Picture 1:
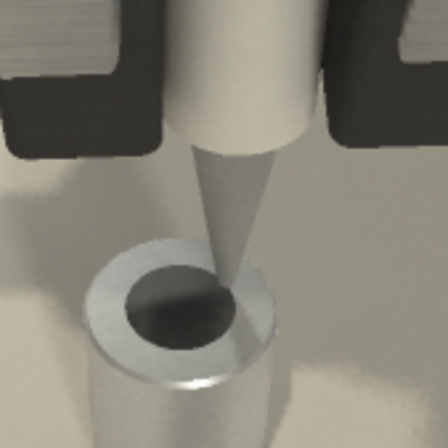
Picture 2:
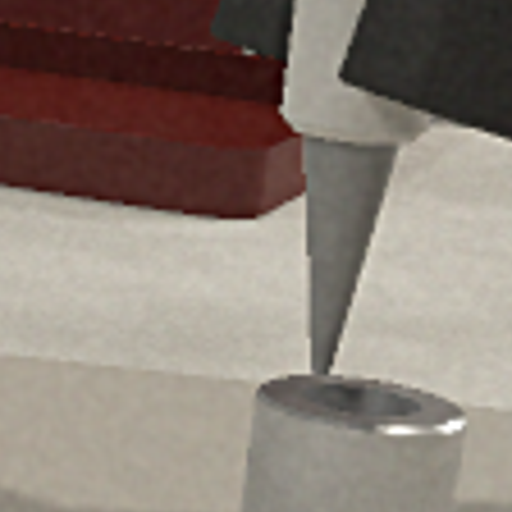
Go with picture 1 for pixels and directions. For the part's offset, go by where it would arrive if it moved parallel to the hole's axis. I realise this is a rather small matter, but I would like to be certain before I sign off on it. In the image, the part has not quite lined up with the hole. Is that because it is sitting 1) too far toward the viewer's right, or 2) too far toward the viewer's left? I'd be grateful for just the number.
1
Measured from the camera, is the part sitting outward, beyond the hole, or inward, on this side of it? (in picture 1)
Outward
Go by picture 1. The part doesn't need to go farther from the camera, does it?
No, it doesn't.
